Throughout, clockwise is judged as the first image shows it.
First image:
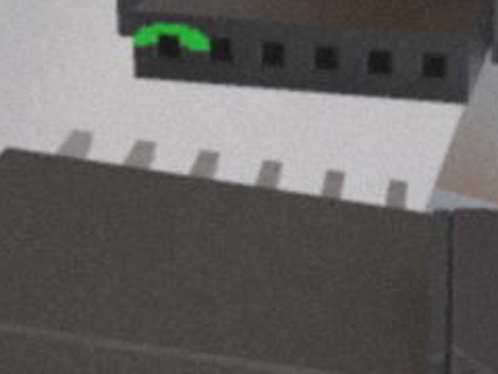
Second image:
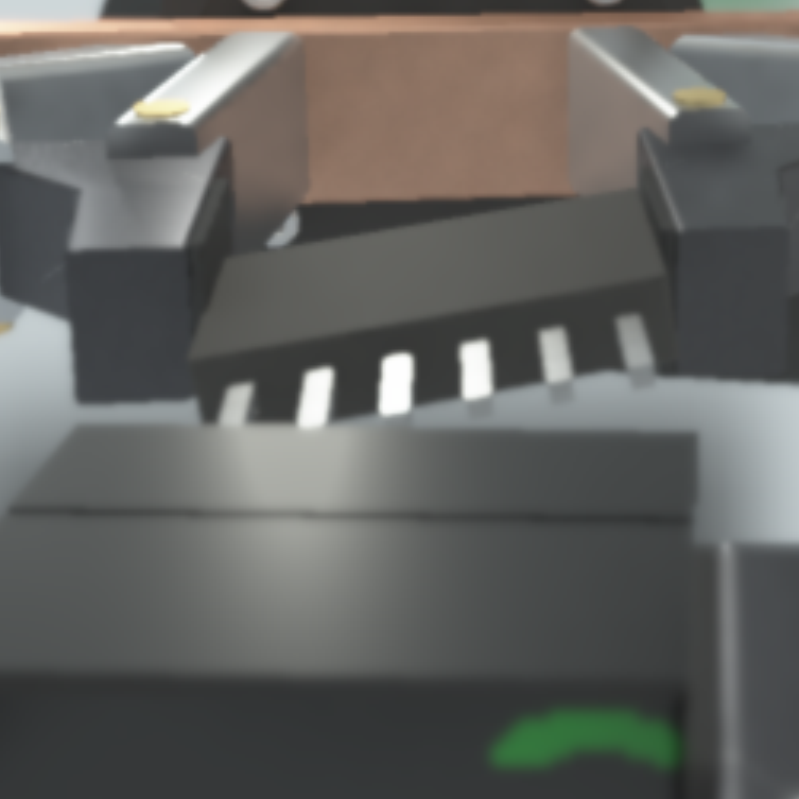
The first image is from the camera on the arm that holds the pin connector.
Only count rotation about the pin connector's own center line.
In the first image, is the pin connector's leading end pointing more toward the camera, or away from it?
away
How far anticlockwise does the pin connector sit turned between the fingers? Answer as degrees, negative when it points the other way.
-8
